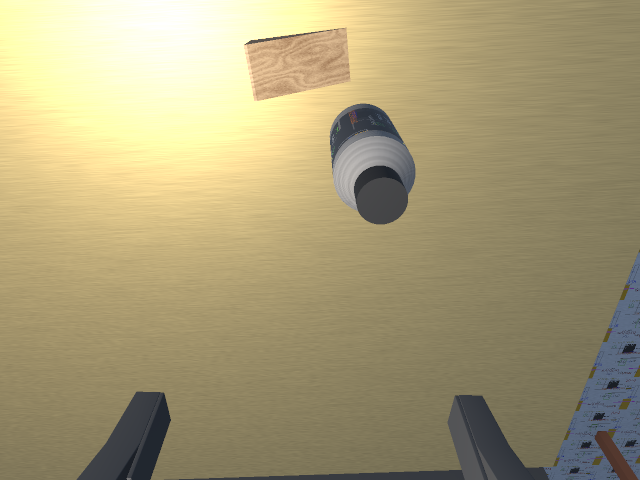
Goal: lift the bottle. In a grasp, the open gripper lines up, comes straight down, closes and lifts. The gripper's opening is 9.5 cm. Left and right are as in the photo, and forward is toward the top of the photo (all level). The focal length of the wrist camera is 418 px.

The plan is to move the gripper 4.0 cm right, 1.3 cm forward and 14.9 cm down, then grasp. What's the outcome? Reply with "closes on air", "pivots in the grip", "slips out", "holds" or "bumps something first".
holds
